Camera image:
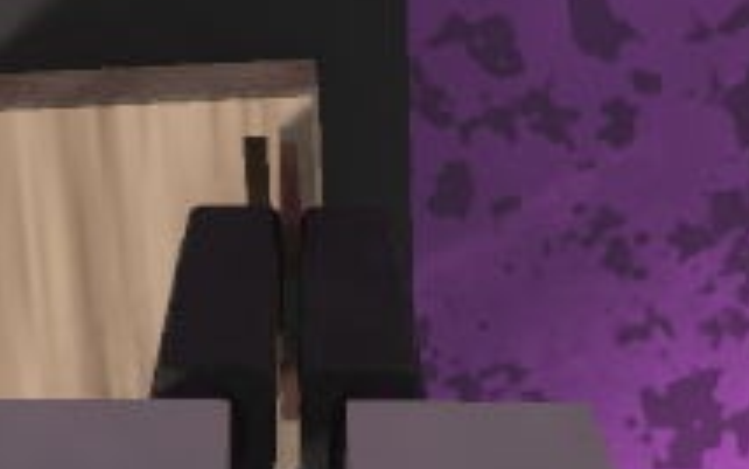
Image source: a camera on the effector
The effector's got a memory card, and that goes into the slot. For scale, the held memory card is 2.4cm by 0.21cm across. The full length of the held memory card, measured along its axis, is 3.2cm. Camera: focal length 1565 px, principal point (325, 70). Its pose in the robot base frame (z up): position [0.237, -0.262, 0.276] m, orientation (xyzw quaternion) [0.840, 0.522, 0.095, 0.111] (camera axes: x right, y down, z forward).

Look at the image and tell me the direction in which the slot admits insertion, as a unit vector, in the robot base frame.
[0.00, 0.00, -1.00]
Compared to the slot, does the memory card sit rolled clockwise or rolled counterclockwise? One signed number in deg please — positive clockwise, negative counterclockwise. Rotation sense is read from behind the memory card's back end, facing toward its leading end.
3
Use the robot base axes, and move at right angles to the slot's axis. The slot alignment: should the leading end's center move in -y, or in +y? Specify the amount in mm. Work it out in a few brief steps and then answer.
Move right ≈ -3.5 mm, along [0.42, 0.91, 0.00]
Move away from the camera ≈ 1.5 mm, along [0.91, -0.42, 0.00]
y: -3.5 × 0.91 + 1.5 × -0.42 = -3.8 mm
Final answer: 3.8 mm -y
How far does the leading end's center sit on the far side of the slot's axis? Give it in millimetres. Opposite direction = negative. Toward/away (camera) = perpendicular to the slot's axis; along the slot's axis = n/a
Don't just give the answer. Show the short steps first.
Leading end at (286, 215), slot at (259, 227)
Gap along the axis ≈ 0.2 mm
Pushed straight in, it lands at (286, 215)
Its miss has a component of 11.0 px towards the camera
Scale that way ≈ 7.16 px/mm
Offset = 11.0 / 7.16 = 1.5 mm
Final answer: -1.5
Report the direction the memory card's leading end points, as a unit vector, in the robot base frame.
[0.00, 0.00, -1.00]
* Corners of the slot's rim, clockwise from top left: (243, 136), (267, 135), (276, 314), (252, 315)
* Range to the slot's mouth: 20.5 cm
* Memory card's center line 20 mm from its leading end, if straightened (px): (289, 279)
